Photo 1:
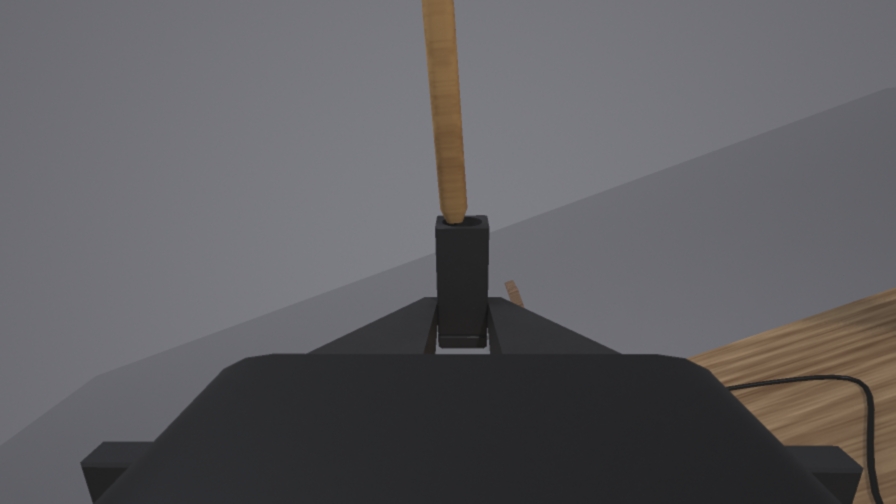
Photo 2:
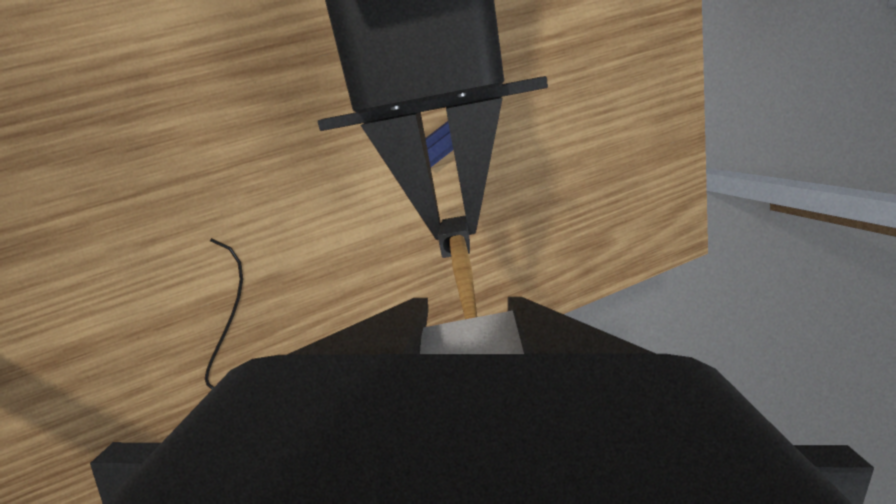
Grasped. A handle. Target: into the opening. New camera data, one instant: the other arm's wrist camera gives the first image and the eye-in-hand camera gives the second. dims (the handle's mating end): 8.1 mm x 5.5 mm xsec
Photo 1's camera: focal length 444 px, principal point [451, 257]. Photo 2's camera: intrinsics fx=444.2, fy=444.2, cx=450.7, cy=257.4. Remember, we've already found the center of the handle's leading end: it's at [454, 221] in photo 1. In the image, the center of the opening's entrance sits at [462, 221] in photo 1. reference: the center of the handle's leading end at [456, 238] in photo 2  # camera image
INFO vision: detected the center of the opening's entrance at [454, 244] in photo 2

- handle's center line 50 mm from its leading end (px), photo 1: [440, 35]
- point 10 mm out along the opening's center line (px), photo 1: [462, 189]
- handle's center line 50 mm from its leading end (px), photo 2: [461, 264]
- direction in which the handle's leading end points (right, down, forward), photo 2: [-0.03, -0.26, 0.96]
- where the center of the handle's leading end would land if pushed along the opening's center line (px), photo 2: [456, 238]
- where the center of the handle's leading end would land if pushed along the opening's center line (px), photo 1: [454, 224]

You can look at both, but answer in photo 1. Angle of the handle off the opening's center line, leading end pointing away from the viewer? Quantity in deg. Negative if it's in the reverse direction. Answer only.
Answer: +1

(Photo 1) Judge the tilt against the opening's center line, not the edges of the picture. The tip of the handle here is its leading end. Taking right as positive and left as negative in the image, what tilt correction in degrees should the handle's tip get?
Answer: -4°

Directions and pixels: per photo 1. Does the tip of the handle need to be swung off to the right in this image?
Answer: No.

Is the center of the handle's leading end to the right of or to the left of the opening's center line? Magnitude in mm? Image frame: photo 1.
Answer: left, 2.2 mm

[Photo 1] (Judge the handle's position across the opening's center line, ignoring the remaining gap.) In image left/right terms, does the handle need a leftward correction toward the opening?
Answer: No

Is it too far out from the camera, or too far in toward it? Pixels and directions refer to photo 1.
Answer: Too far in toward the camera, 3.1 mm.

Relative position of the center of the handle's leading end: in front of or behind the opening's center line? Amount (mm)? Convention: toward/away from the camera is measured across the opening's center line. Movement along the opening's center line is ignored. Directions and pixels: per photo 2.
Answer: in front, 3.6 mm

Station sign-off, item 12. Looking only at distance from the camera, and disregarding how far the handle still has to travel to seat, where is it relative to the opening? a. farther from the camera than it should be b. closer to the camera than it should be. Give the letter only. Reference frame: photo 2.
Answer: b

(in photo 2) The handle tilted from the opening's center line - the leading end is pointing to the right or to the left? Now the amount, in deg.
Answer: left, 3 degrees

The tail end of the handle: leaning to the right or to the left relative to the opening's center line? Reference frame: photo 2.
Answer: right

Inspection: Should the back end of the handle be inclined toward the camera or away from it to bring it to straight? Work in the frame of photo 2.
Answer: The back end should be inclined 2° away from the camera.

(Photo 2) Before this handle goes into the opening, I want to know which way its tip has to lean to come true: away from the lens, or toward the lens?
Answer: Toward the lens
